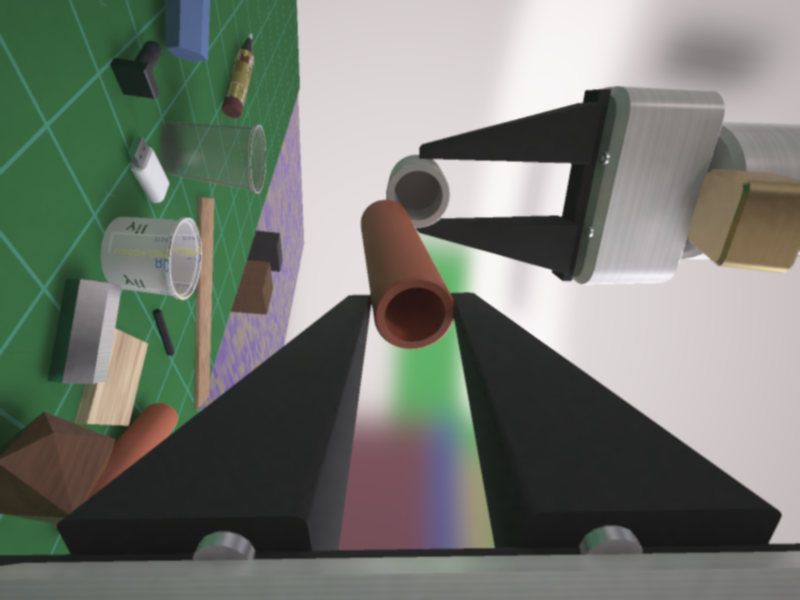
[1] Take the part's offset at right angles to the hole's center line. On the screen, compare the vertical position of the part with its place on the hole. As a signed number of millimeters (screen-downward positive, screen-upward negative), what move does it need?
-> -11 mm
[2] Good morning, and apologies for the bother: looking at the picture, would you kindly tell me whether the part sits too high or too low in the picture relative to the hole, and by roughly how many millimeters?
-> Too low, by 11 mm
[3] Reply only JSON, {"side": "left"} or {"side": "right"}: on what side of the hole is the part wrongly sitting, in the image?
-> {"side": "left"}
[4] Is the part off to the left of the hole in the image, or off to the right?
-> It's off to the left.
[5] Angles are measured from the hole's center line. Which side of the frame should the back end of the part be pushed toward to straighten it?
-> Left
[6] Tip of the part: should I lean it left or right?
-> Right.
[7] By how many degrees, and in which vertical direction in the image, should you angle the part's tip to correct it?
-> 2° down
